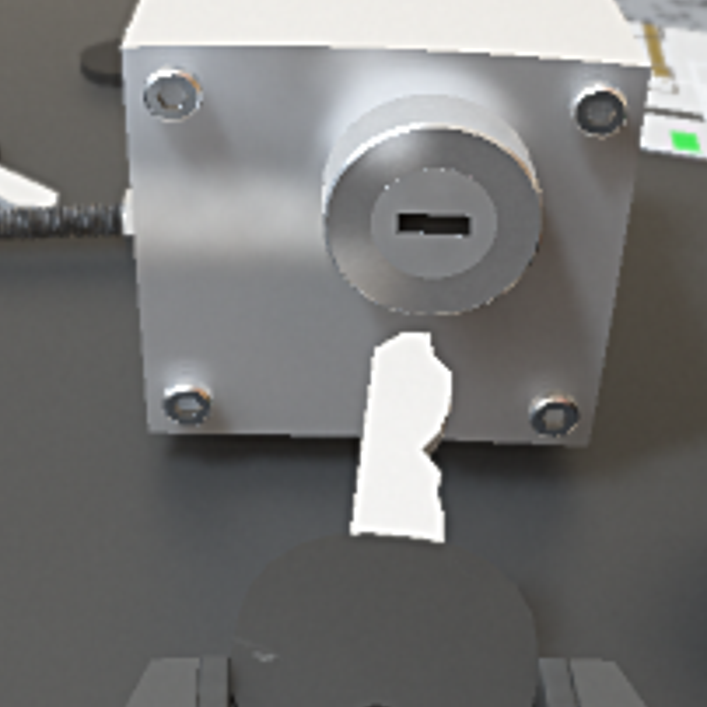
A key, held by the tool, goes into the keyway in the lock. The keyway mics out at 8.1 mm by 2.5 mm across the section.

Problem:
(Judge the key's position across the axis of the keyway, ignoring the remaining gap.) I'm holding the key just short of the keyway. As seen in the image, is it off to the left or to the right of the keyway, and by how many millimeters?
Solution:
To the left, 3 mm
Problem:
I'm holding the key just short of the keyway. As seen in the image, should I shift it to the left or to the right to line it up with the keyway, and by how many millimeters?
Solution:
To the right, 3 mm
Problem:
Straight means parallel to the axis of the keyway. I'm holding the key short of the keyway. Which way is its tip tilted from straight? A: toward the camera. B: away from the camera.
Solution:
A
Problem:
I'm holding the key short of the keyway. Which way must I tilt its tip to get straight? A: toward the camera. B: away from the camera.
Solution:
B
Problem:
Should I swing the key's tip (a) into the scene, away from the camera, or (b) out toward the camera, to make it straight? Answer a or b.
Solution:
a
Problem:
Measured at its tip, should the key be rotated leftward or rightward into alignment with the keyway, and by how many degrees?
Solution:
Leftward, 7°
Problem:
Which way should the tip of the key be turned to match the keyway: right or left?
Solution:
Left
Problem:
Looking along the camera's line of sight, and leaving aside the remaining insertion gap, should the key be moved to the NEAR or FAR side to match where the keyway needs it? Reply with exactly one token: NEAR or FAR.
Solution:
NEAR
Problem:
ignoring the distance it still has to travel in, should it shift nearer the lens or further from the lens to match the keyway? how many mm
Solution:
nearer the lens, 2 mm
